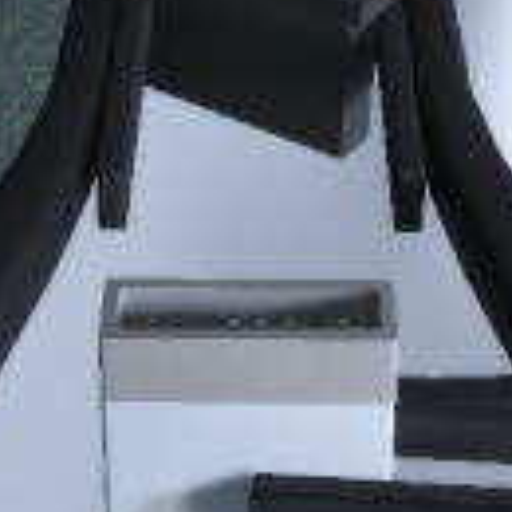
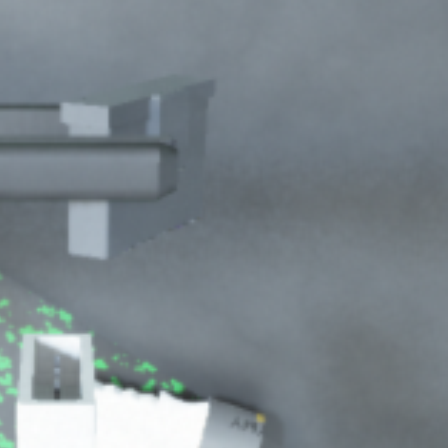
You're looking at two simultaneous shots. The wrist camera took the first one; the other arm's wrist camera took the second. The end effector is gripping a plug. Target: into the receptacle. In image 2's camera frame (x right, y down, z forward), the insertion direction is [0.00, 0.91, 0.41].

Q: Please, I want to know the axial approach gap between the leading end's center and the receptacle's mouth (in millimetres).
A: 15 mm

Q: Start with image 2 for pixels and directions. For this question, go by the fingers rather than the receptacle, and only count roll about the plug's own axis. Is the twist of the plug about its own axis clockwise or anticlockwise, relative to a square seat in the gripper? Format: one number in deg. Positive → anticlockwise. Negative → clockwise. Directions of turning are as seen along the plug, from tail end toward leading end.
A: -32

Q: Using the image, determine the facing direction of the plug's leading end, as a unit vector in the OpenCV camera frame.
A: [0.00, 0.90, 0.45]

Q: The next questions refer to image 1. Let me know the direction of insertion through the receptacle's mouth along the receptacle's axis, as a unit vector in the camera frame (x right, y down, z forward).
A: [-0.01, 0.88, 0.47]

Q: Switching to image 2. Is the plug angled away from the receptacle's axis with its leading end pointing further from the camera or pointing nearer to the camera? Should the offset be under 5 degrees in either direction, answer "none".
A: none

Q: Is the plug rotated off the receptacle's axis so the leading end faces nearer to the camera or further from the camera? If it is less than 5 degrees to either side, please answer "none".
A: none

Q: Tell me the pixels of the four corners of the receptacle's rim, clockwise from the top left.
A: (34, 337), (79, 337), (83, 400), (30, 400)

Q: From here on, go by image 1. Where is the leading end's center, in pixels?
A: (246, 109)

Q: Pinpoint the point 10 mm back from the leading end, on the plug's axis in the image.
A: (251, 12)

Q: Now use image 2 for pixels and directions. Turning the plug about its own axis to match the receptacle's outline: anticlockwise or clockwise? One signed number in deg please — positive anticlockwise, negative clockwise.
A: 32

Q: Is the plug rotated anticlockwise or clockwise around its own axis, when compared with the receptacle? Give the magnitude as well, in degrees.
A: Clockwise, 32 degrees

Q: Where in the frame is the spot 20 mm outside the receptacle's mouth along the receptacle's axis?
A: (57, 194)

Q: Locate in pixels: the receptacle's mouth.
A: (57, 366)

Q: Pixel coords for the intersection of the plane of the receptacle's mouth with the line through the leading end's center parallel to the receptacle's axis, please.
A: (134, 365)

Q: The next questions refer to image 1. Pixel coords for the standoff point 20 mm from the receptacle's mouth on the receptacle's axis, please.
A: (249, 120)

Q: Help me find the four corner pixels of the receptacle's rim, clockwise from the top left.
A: (119, 287), (378, 289), (382, 329), (114, 327)

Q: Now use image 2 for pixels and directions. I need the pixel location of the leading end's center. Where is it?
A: (138, 235)

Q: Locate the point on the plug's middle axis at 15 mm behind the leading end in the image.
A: (142, 97)

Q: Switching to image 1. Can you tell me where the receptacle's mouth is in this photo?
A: (248, 308)

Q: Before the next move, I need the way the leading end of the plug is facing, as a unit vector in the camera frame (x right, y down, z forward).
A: [-0.05, 0.88, 0.47]

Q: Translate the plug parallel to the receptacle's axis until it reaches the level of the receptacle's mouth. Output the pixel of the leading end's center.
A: (246, 247)

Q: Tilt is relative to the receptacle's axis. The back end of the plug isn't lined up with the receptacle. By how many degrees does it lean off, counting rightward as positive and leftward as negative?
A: +2°

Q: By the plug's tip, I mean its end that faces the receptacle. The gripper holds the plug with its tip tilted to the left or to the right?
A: The tip is tilted to the left.
